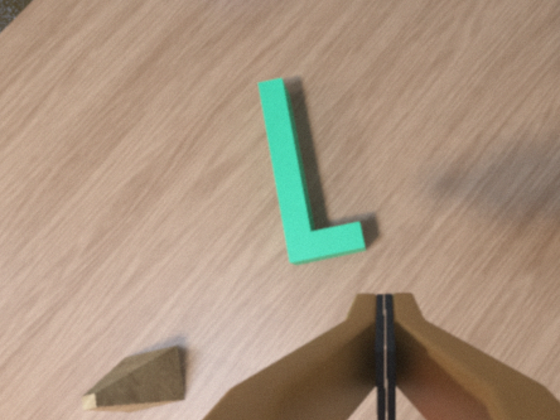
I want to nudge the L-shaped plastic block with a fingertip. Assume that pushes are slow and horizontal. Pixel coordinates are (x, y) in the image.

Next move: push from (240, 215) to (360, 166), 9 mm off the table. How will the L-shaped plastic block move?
It slides, and turns counterclockwise by about 45° (seen from above).
